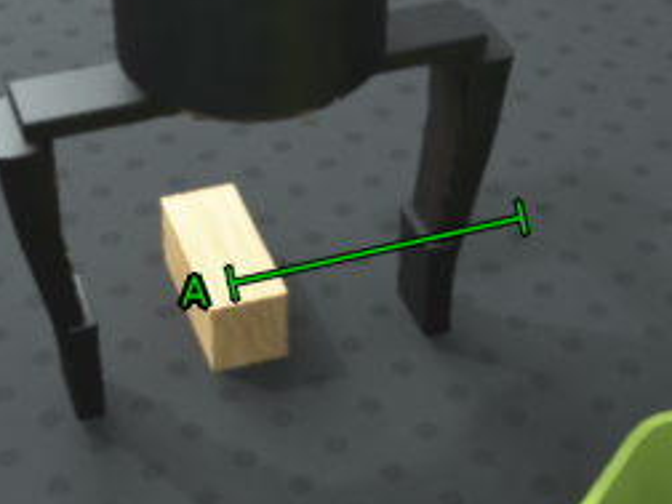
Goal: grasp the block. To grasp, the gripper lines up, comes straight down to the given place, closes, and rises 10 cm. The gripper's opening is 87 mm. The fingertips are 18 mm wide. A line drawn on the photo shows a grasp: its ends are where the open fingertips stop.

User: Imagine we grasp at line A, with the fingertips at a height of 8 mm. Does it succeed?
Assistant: No
